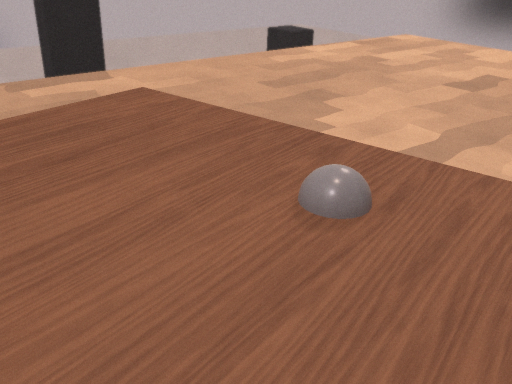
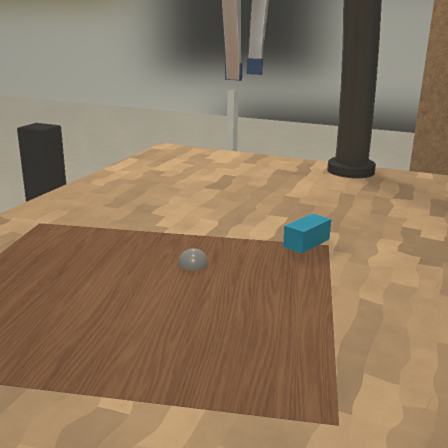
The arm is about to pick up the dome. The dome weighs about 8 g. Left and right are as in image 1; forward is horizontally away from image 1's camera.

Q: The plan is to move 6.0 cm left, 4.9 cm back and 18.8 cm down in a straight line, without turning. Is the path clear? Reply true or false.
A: true
